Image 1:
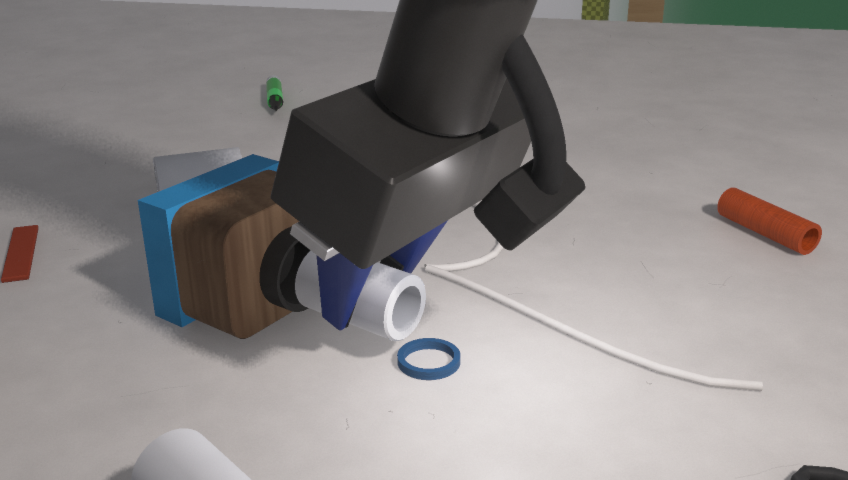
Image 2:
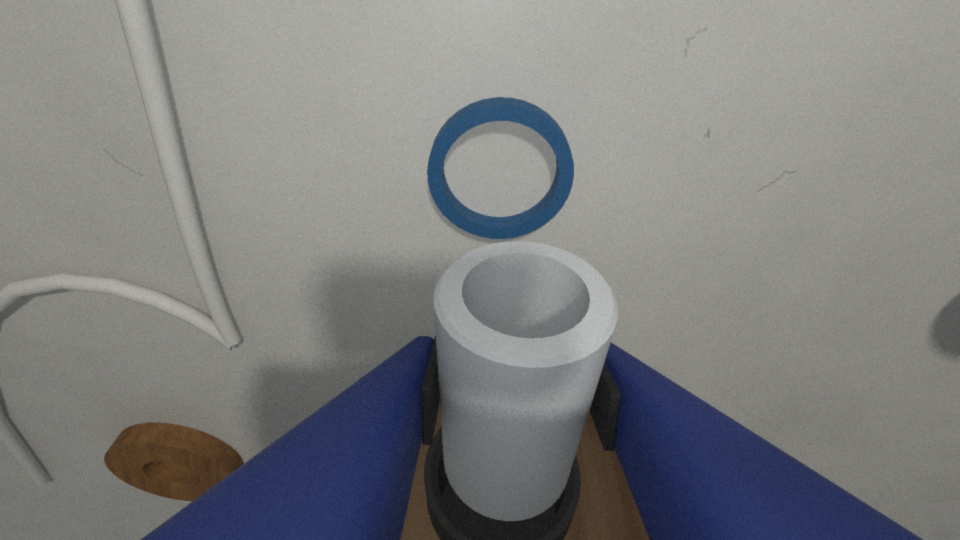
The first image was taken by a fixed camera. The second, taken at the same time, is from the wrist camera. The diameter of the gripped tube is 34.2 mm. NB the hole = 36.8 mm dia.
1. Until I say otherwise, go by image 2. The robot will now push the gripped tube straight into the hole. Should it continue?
Yes. It's lined up and straight, so slide it straight in.
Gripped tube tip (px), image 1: (317, 276)
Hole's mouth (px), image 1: (306, 272)
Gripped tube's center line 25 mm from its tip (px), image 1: (353, 289)
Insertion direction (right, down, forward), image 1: [-0.81, -0.25, 0.53]
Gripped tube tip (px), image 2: (506, 453)
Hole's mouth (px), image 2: (502, 467)
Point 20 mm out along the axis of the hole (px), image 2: (505, 429)
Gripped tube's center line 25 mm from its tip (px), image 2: (512, 399)
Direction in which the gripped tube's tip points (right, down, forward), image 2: [-0.02, 0.78, 0.63]
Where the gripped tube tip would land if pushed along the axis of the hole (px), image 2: (504, 469)
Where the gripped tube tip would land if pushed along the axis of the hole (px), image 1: (305, 272)
